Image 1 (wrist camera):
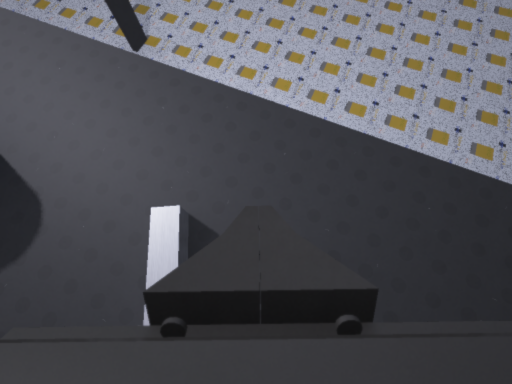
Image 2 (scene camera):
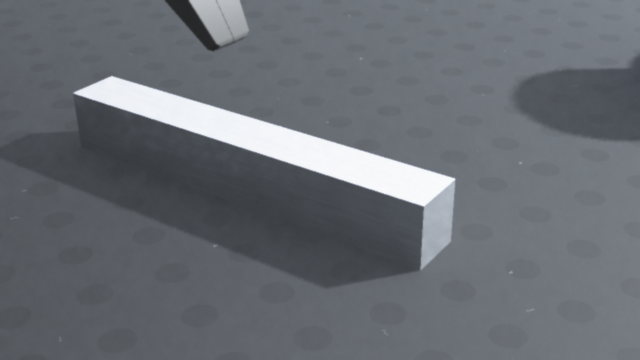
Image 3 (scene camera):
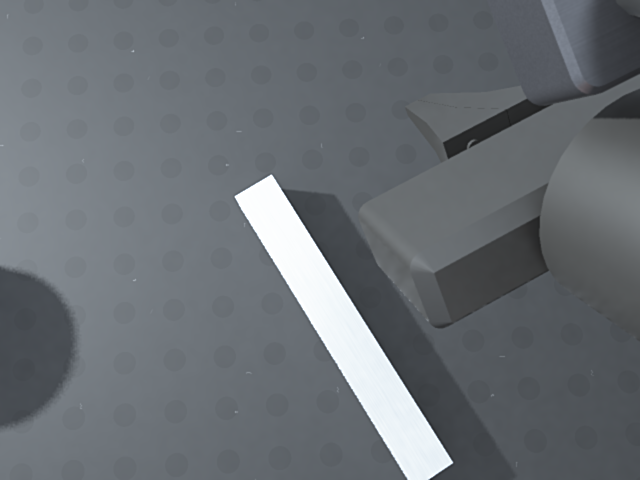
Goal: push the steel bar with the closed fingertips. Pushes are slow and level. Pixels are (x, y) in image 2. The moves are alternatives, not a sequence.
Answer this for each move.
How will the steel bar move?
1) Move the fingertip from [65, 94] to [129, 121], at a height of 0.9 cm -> It slides along with almost no turn.
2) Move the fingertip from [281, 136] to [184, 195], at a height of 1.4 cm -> It slides, and turns counterclockwise by about 30° (seen from above).
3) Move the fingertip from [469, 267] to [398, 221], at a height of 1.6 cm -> It slides along with almost no turn.
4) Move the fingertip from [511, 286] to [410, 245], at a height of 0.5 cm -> It slides along with almost no turn.
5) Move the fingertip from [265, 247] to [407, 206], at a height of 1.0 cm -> It slides, and turns counterclockwise by about 20° (seen from above).
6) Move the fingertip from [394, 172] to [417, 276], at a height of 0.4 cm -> It slides, and turns clockwise by about 20° (seen from above).
